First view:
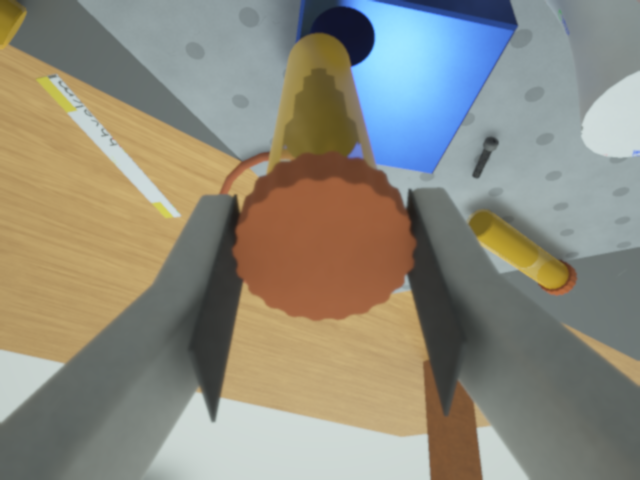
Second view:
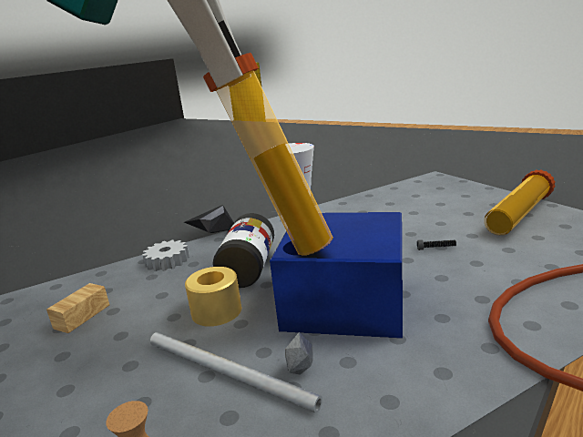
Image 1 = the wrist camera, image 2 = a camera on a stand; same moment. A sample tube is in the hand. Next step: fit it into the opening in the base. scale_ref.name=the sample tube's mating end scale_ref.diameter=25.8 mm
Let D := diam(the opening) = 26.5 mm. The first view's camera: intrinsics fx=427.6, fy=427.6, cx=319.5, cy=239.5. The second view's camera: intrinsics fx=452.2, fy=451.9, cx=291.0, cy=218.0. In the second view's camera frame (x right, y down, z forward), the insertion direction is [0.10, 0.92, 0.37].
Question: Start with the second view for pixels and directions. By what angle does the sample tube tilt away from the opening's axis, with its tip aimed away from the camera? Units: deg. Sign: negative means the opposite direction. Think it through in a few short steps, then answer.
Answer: If it were straight, the sample tube would be seen about 65° from end-on
It's seen about 71° from end-on
Its back end leans 71 - 65 = 6° farther from the camera, so its tip points closer to the camera
Answer: -6

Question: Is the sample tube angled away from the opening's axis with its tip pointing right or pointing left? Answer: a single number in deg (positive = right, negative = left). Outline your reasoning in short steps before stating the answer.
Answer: Tip at (315, 246)
50 mm back along its center line: (283, 179)
If it were straight, that would be at (309, 173)
The difference has a component of 27.0 px left
At about 1.58 px/mm, that's 27.0 / 1.58 = 17.1 mm
Its back end leans asin(17.1 / 50) = 20° that way, so its tip points right
Answer: 20

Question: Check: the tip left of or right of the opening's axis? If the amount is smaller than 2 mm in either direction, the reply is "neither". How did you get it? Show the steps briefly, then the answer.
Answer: Tip at (315, 246), opening at (301, 246)
Gap along the axis ≈ 4.3 mm
Pushed straight in, it lands at (316, 251)
Its miss has a component of 13.8 px right
Scale that way ≈ 1.47 px/mm
Offset = 13.8 / 1.47 = 9.4 mm
Answer: right

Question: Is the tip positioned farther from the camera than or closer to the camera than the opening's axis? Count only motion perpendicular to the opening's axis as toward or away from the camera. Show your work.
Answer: The second view: tip at (315, 246), opening at (301, 246)
The first view: tip at (318, 66), opening at (342, 39)
Let g be the gap along the axis, d the offset away from the second view's camera, and s the offset to the right in the second view
s ≈ 9.4 mm
In the second view it looks -0.4 mm out along the axis: 0.9 g + 0.43 d - 0.01 s = -0.4
In the first view it looks -9.0 mm across the axis (right is positive): 1.0 d + 0.08 s = -9.0
Solving: g = 4.3 mm, d = -9.8 mm
Answer: closer
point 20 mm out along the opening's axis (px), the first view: (340, 70)
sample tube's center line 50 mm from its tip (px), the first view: (319, 108)
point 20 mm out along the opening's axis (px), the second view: (299, 220)
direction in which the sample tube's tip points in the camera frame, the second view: [0.43, 0.87, 0.24]
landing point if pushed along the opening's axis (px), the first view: (319, 60)

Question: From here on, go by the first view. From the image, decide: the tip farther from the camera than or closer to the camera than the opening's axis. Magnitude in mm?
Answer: farther, 10.5 mm

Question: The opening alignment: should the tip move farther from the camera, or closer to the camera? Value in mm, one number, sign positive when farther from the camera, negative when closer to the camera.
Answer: -10.5
